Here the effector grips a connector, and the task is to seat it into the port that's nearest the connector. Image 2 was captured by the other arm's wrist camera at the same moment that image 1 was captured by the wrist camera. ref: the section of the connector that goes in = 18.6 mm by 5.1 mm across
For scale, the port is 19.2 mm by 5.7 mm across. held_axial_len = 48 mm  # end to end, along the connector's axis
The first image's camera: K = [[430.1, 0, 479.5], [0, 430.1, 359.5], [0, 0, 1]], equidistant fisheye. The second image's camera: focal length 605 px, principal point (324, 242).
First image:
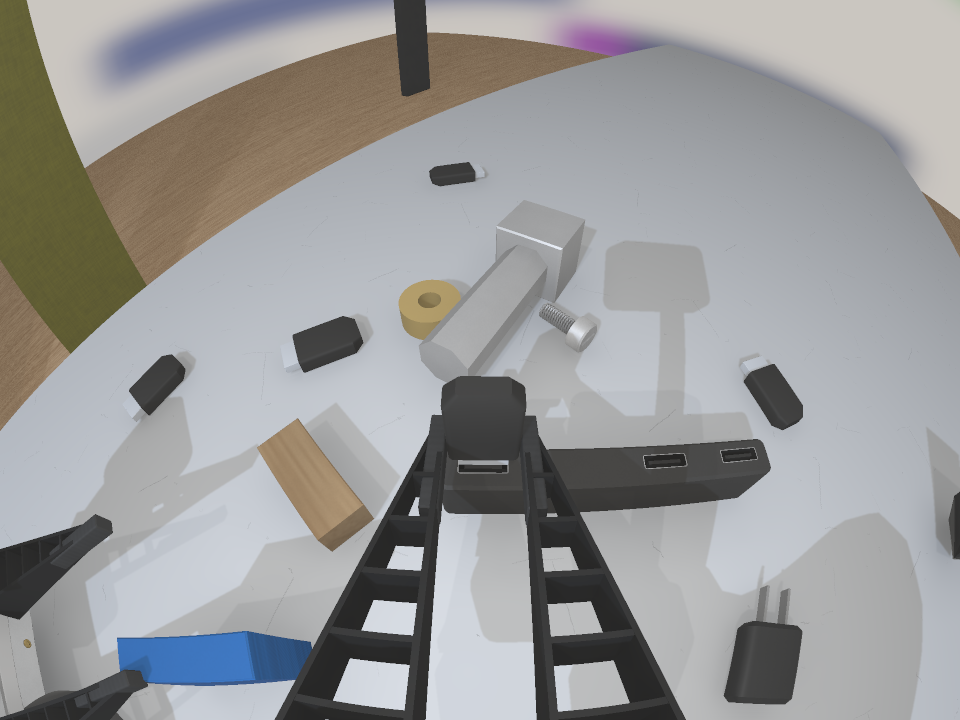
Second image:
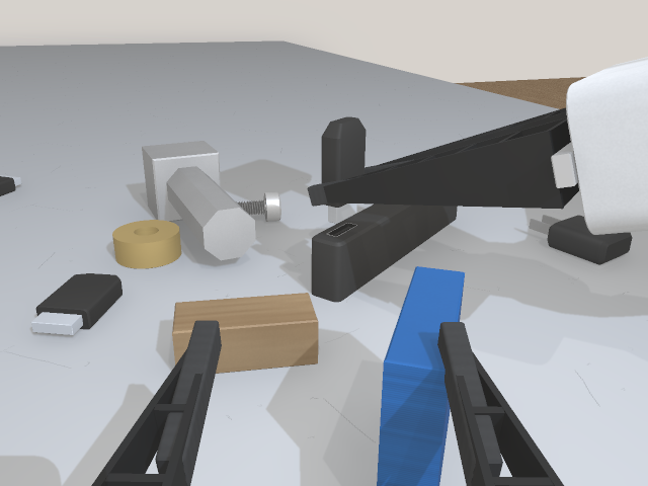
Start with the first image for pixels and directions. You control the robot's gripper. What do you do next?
It's lined up and straight, so guide it straight in.
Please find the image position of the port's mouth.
(483, 466)
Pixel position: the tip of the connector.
(483, 458)
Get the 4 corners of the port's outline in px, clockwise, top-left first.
(458, 459), (507, 459), (507, 472), (458, 472)
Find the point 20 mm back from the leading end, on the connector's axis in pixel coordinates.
(483, 433)
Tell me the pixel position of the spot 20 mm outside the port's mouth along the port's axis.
(483, 442)
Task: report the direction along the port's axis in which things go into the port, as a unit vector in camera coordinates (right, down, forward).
[0.00, 0.63, 0.78]
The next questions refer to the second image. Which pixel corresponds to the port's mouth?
(342, 229)
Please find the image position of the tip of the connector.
(342, 217)
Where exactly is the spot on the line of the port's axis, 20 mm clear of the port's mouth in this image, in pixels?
(343, 191)
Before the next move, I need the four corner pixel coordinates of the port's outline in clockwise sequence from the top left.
(326, 234), (347, 222), (357, 225), (336, 236)
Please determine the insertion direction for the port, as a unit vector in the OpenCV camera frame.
[-0.01, 0.92, 0.38]
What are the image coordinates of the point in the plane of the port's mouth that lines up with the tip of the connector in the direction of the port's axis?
(342, 229)
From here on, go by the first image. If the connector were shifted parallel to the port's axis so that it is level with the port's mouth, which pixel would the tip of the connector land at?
(483, 465)
